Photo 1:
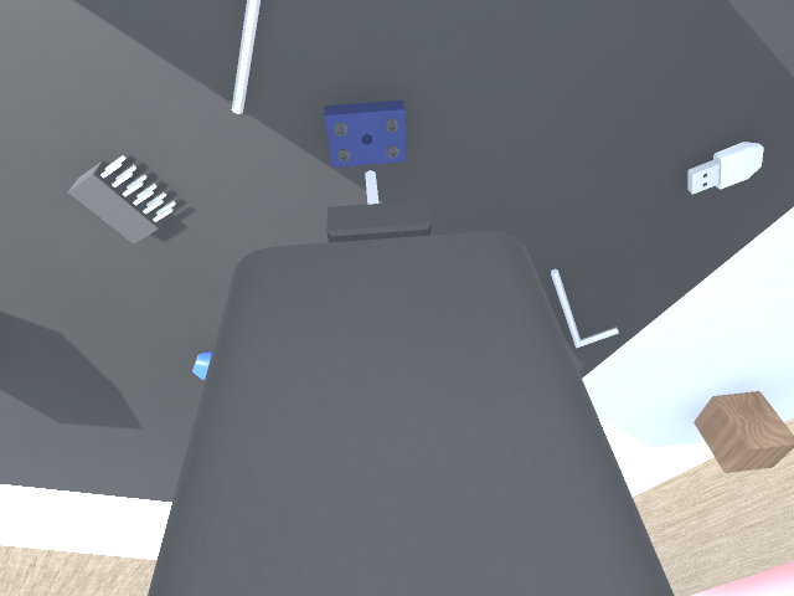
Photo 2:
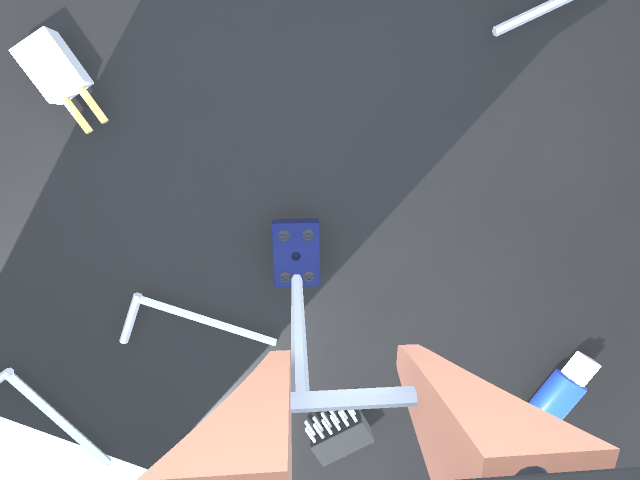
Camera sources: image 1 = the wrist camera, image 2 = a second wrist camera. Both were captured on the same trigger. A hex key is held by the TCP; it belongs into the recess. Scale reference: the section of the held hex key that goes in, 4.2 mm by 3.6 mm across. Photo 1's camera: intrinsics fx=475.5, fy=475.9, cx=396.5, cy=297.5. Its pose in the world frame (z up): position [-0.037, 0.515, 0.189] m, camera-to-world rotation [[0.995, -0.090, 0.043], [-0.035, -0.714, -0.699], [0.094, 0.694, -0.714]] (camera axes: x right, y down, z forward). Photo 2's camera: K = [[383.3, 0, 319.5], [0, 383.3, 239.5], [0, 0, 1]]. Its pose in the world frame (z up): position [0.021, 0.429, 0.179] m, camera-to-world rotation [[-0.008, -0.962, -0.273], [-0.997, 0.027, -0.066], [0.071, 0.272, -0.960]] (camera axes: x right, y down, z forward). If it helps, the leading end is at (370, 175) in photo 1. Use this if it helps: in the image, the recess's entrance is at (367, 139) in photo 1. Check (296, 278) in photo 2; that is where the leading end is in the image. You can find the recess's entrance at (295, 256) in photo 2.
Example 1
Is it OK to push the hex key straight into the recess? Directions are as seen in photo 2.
Yes. It's lined up and straight, so push it straight in.
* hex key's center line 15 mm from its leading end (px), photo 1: (372, 197)
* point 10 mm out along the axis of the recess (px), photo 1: (368, 151)
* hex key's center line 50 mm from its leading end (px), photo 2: (298, 347)
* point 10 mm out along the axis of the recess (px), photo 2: (296, 263)
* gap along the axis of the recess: 28 mm
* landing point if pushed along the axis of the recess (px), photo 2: (295, 256)
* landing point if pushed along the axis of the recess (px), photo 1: (366, 139)
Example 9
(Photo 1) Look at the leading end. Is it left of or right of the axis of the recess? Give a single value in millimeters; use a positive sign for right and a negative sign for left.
0
